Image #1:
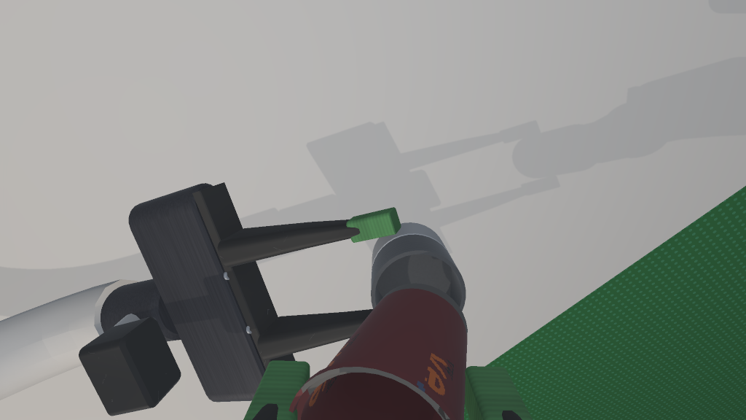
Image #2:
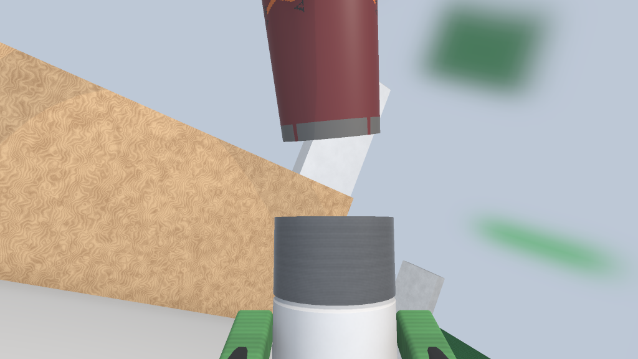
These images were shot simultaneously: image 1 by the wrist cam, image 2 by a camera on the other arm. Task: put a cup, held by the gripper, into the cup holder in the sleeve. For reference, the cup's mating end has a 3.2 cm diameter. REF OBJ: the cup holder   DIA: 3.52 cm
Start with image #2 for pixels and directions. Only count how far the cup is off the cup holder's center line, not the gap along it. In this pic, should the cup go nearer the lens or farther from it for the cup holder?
Farther
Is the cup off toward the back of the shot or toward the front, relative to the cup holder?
Toward the front
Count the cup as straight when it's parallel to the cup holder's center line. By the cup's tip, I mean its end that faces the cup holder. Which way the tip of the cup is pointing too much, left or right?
It points too much to the right.
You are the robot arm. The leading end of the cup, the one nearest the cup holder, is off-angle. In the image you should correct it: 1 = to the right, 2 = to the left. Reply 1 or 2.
2
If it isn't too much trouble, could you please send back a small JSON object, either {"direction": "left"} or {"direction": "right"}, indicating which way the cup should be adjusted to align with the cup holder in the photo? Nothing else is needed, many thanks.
{"direction": "right"}
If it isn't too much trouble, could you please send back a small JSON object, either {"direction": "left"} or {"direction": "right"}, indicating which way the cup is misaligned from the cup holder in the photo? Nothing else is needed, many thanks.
{"direction": "left"}
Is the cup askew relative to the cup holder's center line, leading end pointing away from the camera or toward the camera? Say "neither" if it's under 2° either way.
Away
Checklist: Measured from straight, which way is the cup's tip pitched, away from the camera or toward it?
The tip is pitched 16° away from the camera.
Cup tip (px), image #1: (419,327)
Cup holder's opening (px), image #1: (418,295)
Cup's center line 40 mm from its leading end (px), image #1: (390,404)
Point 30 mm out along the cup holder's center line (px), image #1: (427,333)
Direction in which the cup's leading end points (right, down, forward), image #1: [0.29, -0.19, 0.94]
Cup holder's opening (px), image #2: (333,217)
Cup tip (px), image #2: (331,137)
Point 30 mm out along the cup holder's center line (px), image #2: (333,128)
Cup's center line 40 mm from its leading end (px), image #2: (320,9)
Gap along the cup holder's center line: 26.3 mm
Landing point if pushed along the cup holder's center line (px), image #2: (331,217)
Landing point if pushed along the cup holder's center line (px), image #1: (412,295)
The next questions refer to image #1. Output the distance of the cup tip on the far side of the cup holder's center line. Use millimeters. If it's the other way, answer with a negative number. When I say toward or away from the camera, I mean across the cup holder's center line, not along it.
-0.6
